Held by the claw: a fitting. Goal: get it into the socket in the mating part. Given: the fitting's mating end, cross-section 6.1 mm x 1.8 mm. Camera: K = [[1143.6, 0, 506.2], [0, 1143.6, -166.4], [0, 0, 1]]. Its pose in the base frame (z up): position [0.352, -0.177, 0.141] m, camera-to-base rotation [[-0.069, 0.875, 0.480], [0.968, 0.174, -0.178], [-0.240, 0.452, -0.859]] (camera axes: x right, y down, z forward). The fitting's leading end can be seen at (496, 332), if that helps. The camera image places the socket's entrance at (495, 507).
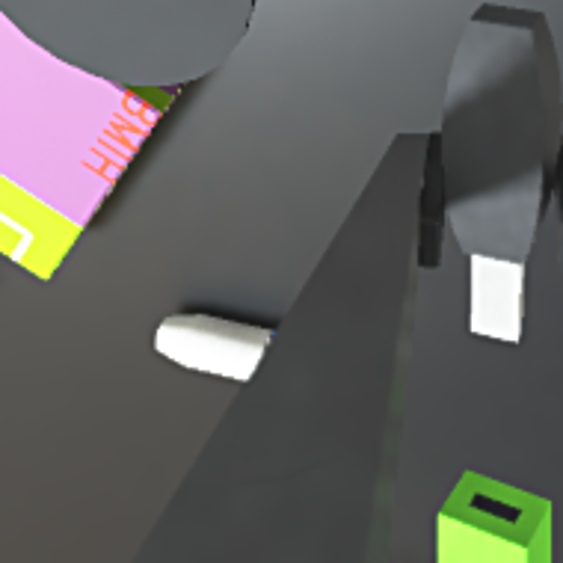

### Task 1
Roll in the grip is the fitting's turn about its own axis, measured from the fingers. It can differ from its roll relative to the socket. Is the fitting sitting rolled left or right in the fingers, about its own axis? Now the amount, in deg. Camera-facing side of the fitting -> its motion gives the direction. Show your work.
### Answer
Across its tip, its midline runs from (473, 326) to (519, 337)
Square in the fingers, that would run from (472, 331) to (520, 332)
So it's rolled about 17° left
Answer: Left, 17 deg

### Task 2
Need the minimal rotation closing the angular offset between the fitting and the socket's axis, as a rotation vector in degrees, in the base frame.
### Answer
[0, 0, 2]

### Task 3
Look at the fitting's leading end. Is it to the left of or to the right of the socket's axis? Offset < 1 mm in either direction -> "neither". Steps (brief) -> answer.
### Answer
Tip at (496, 332), socket at (495, 507)
Gap along the axis ≈ 22.3 mm
Pushed straight in, it lands at (496, 479)
Its miss has a component of 1.2 px right
Scale that way ≈ 7.76 px/mm
Offset = 1.2 / 7.76 = 0.2 mm
Answer: neither

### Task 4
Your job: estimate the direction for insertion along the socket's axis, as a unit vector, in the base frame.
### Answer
[0.96, 0.12, 0.23]

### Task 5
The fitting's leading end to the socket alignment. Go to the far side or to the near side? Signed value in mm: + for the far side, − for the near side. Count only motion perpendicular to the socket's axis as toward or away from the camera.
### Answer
-4.5

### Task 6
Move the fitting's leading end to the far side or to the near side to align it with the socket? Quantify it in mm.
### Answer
Near side, 4.5 mm

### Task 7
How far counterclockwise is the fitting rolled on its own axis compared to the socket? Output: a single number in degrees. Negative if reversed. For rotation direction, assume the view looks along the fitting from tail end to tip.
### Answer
8

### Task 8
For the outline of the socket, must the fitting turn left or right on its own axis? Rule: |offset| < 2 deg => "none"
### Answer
Left

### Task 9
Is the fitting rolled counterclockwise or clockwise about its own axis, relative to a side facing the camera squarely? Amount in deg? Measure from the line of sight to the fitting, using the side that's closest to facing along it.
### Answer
Clockwise, 17 deg

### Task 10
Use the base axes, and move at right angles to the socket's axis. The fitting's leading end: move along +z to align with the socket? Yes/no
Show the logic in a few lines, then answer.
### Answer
Move right ≈ -0.2 mm, along [-0.06, 0.97, -0.25]
Move to the far side ≈ -4.5 mm, along [0.26, -0.22, -0.94]
z: -0.2 × -0.25 + -4.5 × -0.94 = 4.3 mm
Answer: Yes

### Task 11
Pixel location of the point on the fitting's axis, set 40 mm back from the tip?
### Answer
(505, 40)

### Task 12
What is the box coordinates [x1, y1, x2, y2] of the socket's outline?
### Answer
[467, 492, 522, 523]

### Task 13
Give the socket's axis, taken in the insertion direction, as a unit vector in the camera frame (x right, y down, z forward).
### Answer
[0.00, 0.97, 0.24]

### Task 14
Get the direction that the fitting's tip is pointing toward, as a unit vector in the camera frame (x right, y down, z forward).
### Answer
[-0.03, 0.97, 0.25]
